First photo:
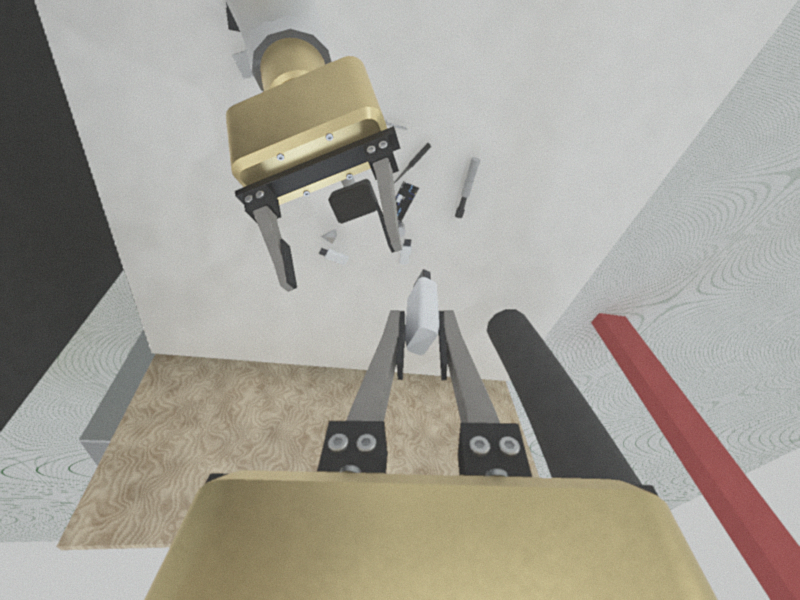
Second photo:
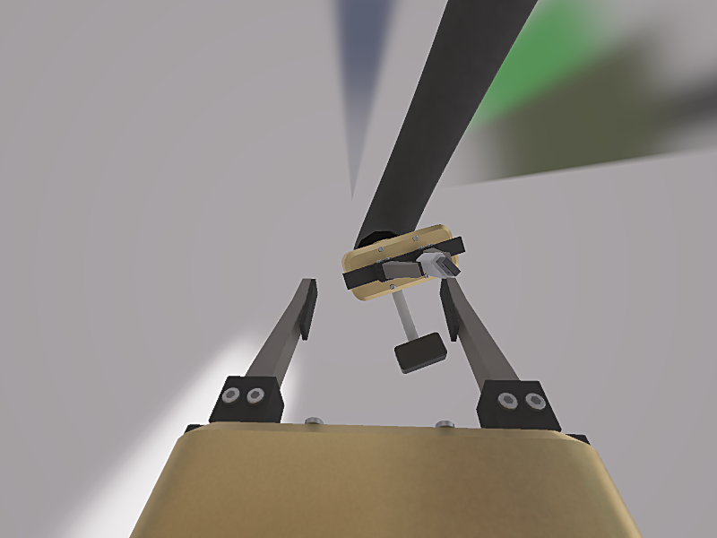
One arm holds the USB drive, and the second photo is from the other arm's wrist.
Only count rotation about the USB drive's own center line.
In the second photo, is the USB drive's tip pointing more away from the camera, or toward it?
Toward
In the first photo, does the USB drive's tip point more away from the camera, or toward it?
Away
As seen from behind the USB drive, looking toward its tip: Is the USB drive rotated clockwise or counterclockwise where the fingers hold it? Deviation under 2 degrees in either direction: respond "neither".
Clockwise
